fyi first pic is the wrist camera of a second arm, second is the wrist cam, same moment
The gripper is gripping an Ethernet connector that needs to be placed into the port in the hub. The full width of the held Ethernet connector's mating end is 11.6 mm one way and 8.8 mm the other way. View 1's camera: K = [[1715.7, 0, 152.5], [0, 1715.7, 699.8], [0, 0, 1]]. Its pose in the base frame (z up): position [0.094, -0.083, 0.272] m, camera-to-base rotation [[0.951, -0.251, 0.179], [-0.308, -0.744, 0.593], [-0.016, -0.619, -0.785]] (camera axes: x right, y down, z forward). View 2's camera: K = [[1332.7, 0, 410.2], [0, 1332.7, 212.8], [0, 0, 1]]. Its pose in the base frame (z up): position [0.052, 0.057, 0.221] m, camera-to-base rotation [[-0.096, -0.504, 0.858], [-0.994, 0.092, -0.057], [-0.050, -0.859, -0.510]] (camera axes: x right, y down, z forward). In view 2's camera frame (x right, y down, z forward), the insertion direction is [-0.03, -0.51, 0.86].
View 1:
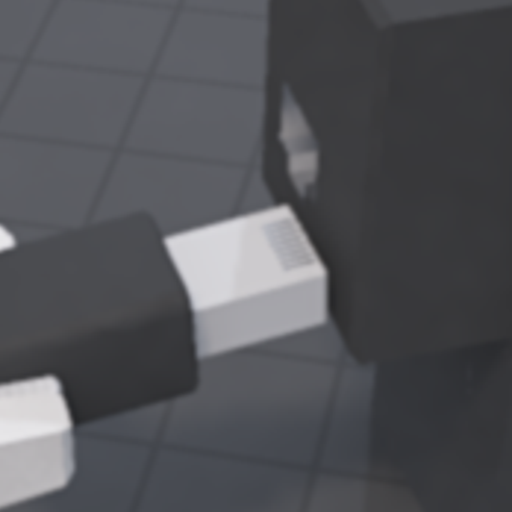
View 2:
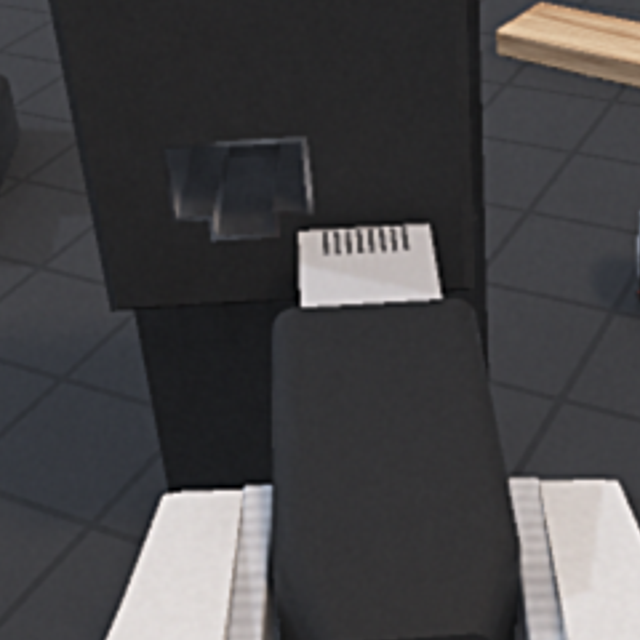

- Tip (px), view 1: [308, 263]
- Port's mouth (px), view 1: [299, 141]
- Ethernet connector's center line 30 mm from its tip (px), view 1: [38, 338]
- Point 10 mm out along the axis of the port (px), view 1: [209, 156]
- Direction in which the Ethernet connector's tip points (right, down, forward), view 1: [0.95, -0.29, 0.11]
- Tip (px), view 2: [365, 256]
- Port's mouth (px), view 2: [238, 180]
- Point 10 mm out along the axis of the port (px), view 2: [228, 239]
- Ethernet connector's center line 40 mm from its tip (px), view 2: [399, 618]
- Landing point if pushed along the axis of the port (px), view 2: [365, 244]
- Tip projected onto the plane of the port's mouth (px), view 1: [325, 260]

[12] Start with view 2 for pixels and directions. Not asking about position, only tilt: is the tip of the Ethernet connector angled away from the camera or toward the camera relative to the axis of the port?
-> Toward

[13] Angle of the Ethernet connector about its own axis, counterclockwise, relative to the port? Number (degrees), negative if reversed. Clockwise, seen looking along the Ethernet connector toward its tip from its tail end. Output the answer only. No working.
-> -2

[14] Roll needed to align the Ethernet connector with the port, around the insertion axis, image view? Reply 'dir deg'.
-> ccw 2

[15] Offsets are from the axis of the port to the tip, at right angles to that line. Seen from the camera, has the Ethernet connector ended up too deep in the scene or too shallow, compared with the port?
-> Too deep

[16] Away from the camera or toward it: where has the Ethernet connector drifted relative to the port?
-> Away from it
